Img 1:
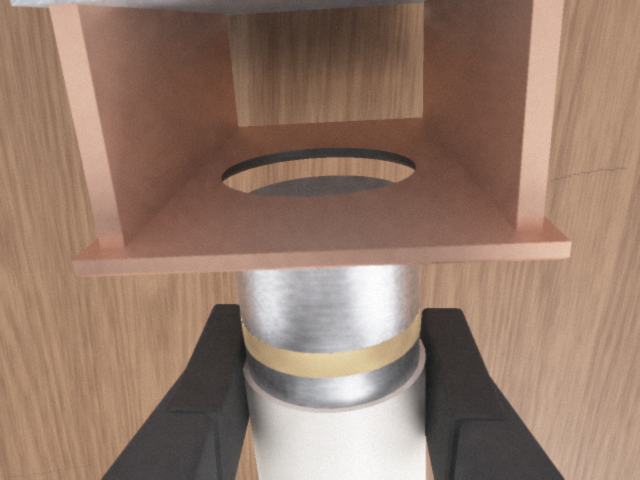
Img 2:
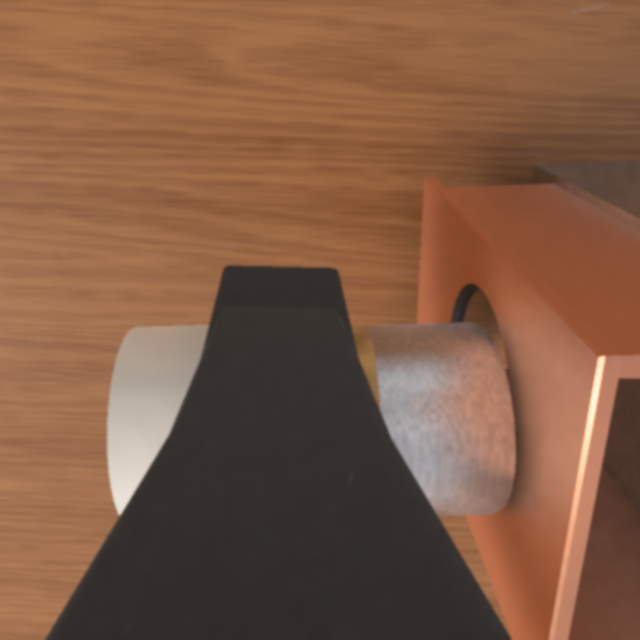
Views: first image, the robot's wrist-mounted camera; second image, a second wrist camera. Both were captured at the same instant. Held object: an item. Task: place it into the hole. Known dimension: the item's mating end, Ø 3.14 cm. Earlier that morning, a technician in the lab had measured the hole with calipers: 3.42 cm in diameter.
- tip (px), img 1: (322, 200)
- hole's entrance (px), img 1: (319, 180)
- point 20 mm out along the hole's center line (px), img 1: (324, 281)
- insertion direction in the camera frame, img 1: [-0.06, -0.93, -0.36]
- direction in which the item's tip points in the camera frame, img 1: [-0.07, -0.92, -0.38]
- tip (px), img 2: (484, 414)
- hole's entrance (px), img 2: (474, 382)
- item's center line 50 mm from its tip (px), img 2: (193, 420)
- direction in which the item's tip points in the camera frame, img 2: [1.00, -0.04, -0.07]
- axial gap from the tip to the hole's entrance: 0.9 mm
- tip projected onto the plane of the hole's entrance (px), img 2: (489, 414)
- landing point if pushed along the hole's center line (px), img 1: (321, 195)
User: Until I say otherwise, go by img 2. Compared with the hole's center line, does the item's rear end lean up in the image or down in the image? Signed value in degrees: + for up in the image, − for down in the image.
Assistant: 0
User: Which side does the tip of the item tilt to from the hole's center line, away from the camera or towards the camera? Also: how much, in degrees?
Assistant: towards, 1°
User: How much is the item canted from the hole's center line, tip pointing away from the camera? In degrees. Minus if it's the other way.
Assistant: -1
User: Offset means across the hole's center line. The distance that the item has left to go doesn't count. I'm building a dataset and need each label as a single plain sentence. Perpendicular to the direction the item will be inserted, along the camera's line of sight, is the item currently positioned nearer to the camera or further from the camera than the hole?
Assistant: It is positioned nearer to the camera.
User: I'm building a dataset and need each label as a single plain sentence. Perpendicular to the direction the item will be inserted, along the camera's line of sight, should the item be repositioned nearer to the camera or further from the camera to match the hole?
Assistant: It should be repositioned further from the camera.
